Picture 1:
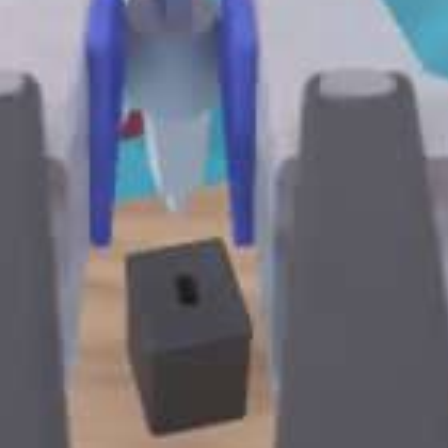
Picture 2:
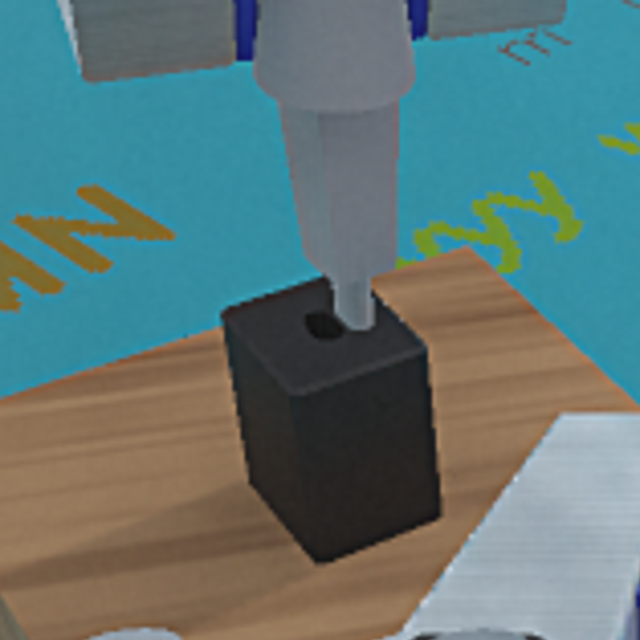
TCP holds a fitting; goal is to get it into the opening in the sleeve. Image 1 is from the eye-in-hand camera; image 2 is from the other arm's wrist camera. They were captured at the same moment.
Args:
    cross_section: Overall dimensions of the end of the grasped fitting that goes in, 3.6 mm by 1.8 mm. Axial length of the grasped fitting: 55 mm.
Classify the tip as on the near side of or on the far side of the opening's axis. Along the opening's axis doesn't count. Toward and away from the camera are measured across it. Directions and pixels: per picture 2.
Near side
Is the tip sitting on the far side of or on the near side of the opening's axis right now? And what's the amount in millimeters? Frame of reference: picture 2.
7.0 mm to the near side
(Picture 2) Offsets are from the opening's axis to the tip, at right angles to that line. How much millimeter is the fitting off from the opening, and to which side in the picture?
2.3 mm to the right
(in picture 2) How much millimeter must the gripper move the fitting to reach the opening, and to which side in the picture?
2.3 mm to the left
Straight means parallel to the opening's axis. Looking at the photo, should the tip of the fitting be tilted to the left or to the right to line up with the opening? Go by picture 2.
To the right.
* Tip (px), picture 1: [176, 204]
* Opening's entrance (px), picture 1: [187, 290]
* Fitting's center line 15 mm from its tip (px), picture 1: [174, 108]
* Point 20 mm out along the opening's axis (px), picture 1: [191, 164]
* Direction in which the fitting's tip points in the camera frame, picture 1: [0.02, 0.74, 0.67]
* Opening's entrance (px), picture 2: [322, 326]
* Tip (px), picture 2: [354, 317]
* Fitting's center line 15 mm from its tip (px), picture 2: [339, 128]
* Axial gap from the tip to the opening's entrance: 5.3 mm
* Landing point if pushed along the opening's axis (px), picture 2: [361, 378]
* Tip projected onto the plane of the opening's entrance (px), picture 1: [176, 235]
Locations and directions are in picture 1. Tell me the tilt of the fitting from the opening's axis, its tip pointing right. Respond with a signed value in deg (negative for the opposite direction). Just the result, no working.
2
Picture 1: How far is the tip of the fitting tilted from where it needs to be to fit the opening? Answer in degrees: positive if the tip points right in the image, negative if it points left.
+2°
